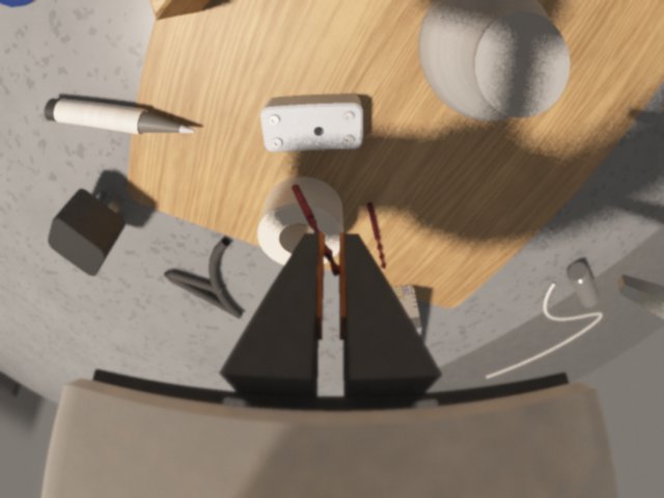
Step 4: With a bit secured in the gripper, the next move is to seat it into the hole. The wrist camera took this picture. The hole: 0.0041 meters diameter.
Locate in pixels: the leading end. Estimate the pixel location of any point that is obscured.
(294, 187)
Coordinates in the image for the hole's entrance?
(318, 131)
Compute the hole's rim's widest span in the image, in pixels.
11 px
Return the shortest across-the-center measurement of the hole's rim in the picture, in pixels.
10 px
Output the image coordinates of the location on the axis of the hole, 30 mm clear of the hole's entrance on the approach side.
(315, 168)
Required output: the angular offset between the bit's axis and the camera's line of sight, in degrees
33°
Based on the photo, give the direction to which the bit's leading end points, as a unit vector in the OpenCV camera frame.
[-0.34, -0.63, 0.70]
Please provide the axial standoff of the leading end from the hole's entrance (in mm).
11.8 mm
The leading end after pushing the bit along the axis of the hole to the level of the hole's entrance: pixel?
(297, 172)
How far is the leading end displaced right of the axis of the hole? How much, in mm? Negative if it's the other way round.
-5.9
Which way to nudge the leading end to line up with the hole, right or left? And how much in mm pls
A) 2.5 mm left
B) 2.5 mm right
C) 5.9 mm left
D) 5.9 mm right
D
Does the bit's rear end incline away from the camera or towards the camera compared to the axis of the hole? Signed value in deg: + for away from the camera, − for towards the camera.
-5
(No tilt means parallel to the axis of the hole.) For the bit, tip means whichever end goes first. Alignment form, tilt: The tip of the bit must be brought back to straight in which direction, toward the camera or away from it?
The tip must be brought back 5° toward the camera.
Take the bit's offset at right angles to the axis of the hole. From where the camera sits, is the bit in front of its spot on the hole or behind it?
behind
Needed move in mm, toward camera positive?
19.9 mm
